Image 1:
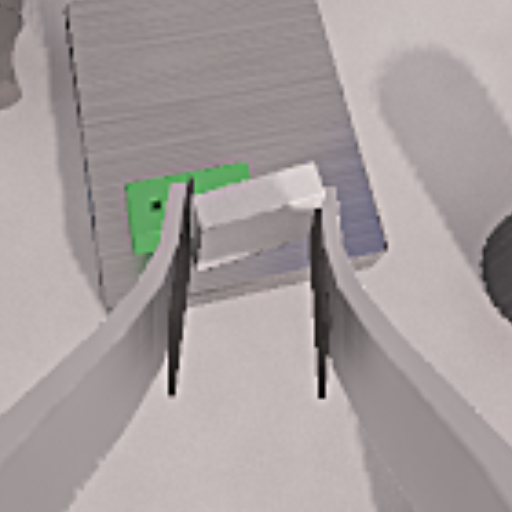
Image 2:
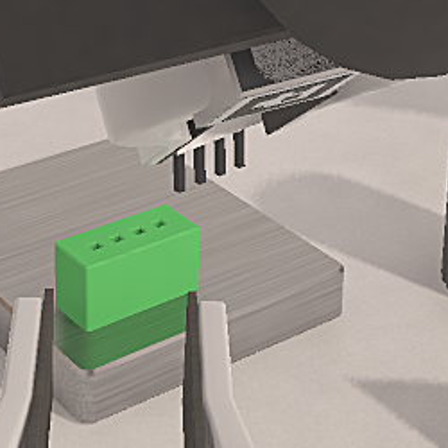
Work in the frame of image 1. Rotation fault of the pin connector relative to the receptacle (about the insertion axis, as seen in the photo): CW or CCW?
CCW

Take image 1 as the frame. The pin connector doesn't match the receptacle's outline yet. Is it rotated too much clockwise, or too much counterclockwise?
It's rotated too much counterclockwise.

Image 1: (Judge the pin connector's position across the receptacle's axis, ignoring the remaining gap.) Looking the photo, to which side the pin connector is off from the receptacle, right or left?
Right

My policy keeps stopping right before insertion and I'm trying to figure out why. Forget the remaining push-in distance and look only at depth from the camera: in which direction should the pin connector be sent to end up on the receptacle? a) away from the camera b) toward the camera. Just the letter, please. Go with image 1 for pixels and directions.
a

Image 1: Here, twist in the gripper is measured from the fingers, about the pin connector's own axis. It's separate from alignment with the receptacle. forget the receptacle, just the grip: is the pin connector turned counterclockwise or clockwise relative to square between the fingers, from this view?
counterclockwise

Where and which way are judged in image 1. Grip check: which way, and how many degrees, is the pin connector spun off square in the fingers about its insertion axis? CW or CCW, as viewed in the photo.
CCW 20°

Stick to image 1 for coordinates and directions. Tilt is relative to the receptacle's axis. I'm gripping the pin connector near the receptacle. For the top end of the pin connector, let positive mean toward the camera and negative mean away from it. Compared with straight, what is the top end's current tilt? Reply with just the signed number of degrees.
-3
